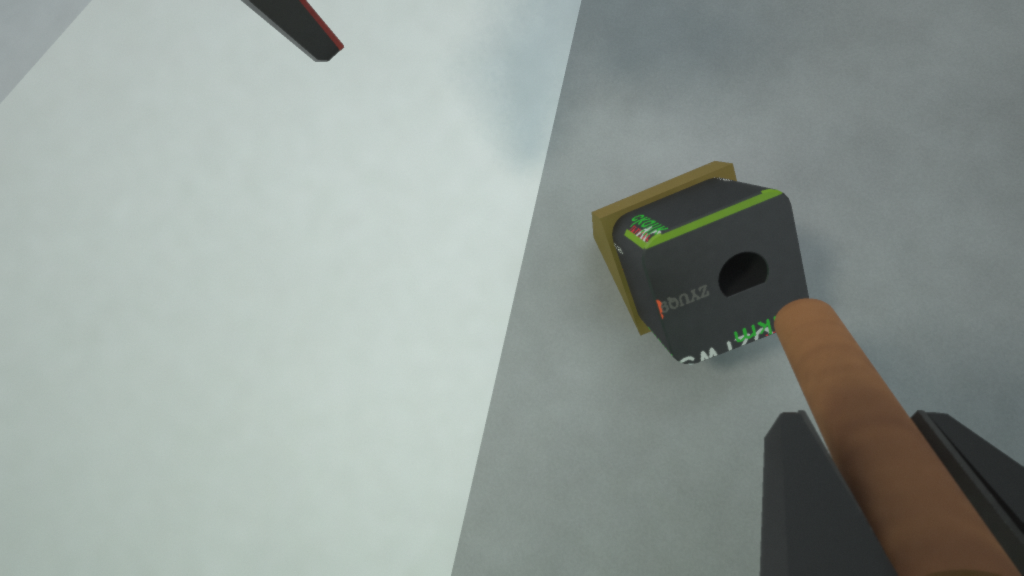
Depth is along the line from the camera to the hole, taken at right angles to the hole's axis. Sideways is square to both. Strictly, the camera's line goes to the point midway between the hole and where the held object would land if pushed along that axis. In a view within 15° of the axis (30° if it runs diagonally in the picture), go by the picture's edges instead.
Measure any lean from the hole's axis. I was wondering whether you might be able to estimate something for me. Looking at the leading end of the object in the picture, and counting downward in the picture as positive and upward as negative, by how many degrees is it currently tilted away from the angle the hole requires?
-16°
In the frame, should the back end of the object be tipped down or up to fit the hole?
up
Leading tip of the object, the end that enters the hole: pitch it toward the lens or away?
Toward the lens
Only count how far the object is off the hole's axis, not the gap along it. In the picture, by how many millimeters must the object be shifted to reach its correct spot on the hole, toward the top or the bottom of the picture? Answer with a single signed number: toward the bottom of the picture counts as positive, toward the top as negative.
-1.9 mm
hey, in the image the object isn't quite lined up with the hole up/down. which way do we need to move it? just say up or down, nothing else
up
